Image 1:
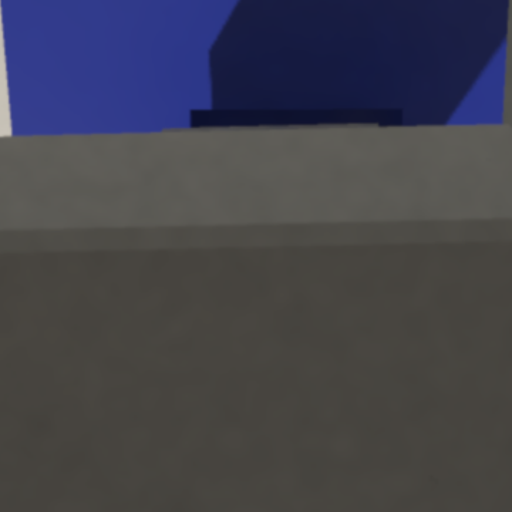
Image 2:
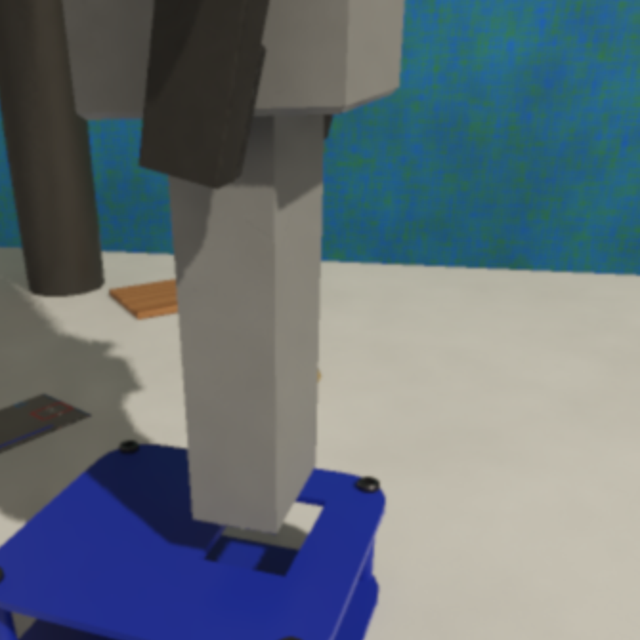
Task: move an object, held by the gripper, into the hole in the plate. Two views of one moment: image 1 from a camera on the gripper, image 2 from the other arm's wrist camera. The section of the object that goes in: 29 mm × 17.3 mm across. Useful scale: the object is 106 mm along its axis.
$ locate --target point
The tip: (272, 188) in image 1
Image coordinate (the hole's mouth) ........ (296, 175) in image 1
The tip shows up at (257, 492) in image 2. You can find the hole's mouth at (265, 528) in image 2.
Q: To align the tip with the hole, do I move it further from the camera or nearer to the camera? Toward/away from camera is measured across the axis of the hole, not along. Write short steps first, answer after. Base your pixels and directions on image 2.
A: Tip at (257, 492), hole at (265, 528)
Gap along the axis ≈ 11.0 mm
Pushed straight in, it lands at (258, 535)
Its miss has a component of 7.6 px nearer to the camera
Scale that way ≈ 2.55 px/mm
Offset = 7.6 / 2.55 = 3.0 mm
Final answer: Further

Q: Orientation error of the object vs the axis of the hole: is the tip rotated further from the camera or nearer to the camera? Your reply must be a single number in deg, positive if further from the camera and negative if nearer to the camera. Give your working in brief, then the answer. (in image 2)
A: If it were straight, the object would be seen about 59° from end-on
It's seen about 59° from end-on
Its rear end leans 59 - 59 = 0°
Final answer: 0

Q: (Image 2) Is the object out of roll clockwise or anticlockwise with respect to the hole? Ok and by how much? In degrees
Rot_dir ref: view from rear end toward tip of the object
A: 1 degree anticlockwise

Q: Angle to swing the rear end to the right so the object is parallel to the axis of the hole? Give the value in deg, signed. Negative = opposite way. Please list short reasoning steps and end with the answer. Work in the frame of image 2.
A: Tip at (257, 492)
50 mm back along its center line: (252, 251)
If it were straight, that would be at (252, 251)
The difference has a component of 0.0 px to the right
At about 5.65 px/mm, that's 0.0 / 5.65 = 0.0 mm
Its rear end leans asin(0.0 / 50) = 0° that way
Final answer: 0

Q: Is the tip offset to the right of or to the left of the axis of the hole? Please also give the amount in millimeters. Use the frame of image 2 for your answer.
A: 1.5 mm left

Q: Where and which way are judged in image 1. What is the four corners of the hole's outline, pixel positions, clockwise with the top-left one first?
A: (189, 109), (402, 108), (399, 237), (194, 238)

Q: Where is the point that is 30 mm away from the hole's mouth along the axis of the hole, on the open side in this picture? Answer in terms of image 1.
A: (295, 223)

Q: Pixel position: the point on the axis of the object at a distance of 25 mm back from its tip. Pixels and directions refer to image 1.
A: (267, 232)

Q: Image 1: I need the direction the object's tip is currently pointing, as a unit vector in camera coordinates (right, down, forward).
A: [0.00, -0.36, 0.93]

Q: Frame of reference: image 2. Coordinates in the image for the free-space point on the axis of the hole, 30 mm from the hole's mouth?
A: (263, 403)

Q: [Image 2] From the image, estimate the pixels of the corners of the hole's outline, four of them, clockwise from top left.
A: (249, 487), (326, 500), (285, 576), (198, 558)

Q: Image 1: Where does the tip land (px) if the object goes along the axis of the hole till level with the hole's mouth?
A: (273, 172)
